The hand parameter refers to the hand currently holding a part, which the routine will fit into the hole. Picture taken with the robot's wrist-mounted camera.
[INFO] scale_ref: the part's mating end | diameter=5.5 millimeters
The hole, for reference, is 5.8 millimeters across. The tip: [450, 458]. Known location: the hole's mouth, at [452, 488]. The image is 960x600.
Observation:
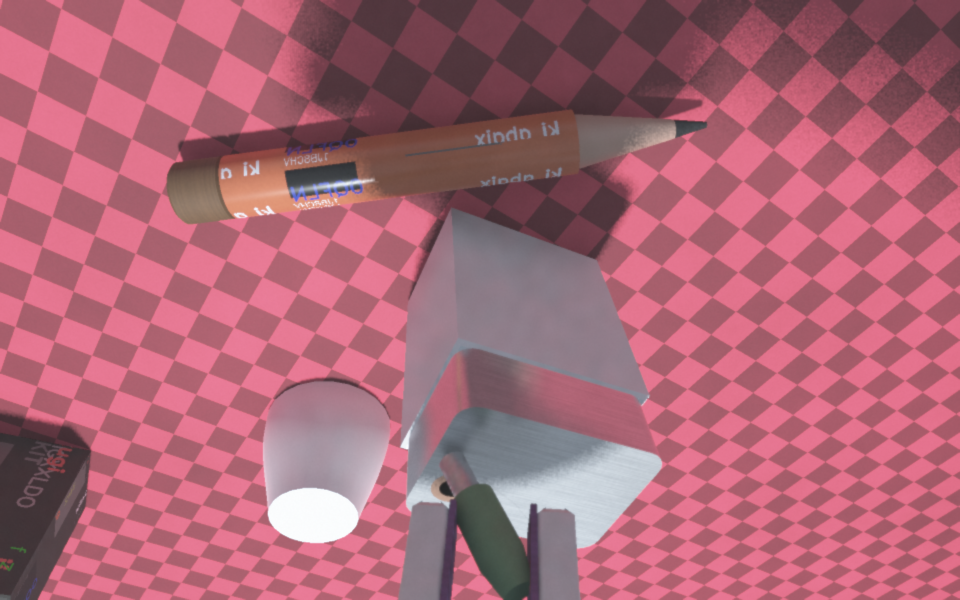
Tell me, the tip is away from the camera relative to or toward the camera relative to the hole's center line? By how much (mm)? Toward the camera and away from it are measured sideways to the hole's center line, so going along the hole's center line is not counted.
11 mm toward
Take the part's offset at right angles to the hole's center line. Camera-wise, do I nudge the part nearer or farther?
farther
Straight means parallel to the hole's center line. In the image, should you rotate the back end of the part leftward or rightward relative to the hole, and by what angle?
Leftward, 21°
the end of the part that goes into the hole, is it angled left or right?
left
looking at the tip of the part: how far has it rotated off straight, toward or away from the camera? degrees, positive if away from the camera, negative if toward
-2°
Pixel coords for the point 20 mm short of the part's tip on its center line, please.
[491, 538]
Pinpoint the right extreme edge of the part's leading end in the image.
[458, 455]
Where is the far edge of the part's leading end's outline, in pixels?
[450, 464]
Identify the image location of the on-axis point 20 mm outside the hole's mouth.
[454, 573]
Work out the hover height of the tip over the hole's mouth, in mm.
1
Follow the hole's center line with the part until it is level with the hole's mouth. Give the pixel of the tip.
[450, 455]
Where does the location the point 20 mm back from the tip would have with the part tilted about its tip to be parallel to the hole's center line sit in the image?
[452, 544]
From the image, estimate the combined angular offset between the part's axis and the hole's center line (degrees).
21
